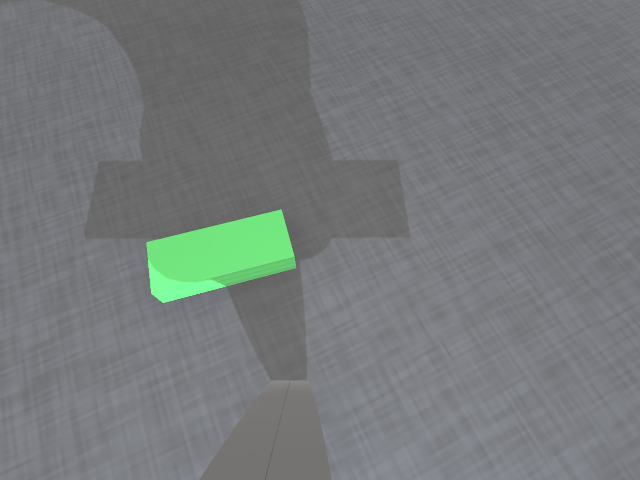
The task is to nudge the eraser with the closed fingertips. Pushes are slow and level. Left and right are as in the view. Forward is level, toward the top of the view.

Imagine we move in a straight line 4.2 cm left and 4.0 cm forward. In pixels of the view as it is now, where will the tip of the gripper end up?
(184, 273)

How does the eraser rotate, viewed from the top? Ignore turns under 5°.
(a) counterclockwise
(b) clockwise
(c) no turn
b
